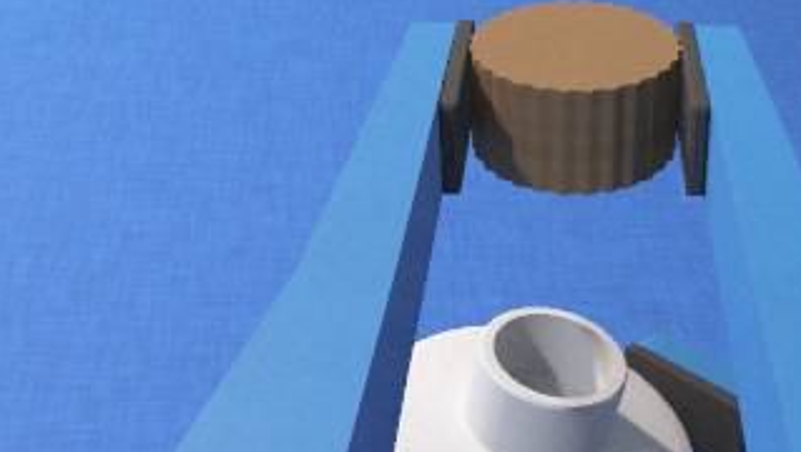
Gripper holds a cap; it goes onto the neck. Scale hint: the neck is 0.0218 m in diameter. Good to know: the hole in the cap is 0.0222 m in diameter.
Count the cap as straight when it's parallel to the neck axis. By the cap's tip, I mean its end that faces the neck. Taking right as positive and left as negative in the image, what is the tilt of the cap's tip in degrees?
12°
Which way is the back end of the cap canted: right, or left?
It's canted left.
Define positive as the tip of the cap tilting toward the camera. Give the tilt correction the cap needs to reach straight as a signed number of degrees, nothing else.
3
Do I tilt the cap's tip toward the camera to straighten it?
Yes.
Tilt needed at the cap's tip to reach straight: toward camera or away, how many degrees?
Toward, 3°
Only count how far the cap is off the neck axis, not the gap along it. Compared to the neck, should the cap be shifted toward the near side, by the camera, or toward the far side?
Toward the near side, 4.1 mm.
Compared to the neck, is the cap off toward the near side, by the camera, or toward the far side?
Toward the far side, 4.1 mm.
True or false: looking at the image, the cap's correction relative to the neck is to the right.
True
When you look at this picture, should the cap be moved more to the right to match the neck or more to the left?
right
